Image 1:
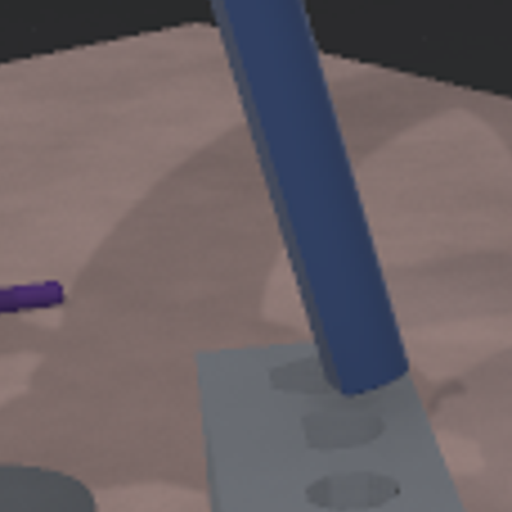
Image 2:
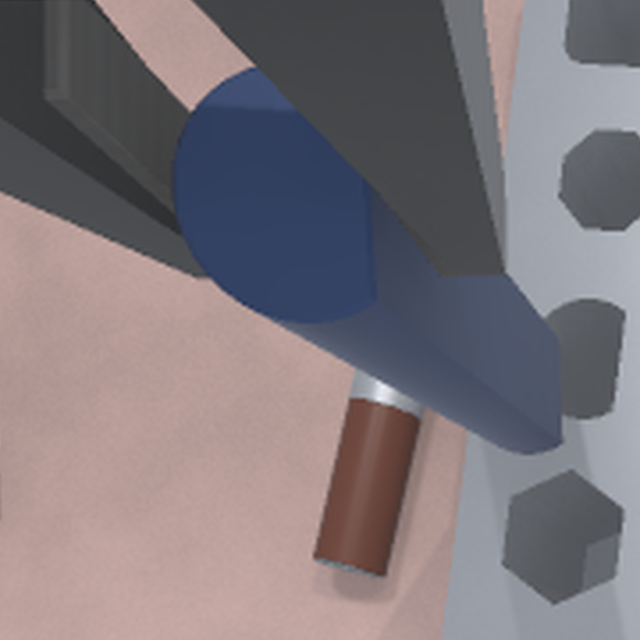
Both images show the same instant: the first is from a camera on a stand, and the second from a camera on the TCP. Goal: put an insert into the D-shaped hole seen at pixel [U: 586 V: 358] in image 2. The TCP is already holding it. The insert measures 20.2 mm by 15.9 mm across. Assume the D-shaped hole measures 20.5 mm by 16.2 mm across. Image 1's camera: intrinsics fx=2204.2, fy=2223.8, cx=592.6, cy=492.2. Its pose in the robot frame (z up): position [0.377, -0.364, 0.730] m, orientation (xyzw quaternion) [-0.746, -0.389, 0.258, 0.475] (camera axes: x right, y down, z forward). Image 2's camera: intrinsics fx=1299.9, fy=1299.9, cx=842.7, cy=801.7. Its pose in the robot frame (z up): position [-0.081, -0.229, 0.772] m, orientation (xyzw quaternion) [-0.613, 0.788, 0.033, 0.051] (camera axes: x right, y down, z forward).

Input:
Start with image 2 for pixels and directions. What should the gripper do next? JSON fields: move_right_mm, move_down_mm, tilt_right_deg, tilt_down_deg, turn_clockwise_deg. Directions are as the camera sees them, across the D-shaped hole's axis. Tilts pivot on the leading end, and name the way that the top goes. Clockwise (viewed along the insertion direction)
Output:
{"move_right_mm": 8.1, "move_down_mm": -7.3, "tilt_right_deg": -11, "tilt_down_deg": -10, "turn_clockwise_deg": 8}
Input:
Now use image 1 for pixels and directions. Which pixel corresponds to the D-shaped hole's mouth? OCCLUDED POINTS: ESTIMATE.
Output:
[334, 429]
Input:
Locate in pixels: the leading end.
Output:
[362, 381]
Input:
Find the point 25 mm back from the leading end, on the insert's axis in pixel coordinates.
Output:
[326, 263]
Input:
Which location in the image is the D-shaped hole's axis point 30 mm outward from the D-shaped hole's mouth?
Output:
[324, 285]
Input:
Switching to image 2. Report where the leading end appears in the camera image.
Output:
[526, 391]
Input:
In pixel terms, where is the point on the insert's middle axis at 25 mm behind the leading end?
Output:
[496, 366]
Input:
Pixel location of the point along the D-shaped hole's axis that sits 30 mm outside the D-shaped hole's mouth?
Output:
[520, 287]
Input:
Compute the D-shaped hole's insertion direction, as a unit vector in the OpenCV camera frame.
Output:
[0.12, 0.01, 0.99]
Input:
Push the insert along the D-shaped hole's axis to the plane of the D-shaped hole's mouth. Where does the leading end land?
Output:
[539, 403]
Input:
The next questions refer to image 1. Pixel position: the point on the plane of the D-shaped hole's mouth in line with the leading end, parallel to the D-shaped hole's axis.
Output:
[364, 410]
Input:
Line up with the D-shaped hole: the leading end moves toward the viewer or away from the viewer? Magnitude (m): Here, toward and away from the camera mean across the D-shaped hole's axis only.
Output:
Toward, 0.009 m
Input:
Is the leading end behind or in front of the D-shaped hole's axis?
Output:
Behind
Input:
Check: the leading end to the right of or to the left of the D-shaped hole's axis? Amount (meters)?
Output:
Right, 0.006 m
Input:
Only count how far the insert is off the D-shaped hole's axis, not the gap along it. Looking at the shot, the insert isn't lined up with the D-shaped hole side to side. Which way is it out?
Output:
Right
